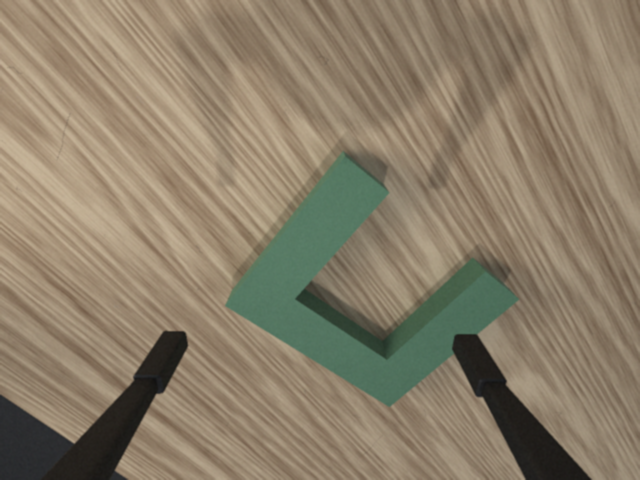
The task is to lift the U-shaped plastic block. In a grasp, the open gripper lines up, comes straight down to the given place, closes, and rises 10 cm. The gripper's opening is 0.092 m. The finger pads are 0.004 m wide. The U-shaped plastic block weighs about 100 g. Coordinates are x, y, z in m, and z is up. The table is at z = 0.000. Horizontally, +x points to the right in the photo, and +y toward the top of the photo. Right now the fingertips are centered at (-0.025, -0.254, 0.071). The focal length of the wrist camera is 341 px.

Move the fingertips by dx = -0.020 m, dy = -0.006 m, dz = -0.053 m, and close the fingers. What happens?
The fingers miss it, and close on air.

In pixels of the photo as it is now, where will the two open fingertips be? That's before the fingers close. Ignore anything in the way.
(188, 278) and (372, 280)

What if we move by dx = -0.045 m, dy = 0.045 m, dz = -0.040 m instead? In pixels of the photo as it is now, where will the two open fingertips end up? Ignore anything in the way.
(95, 183) and (322, 185)
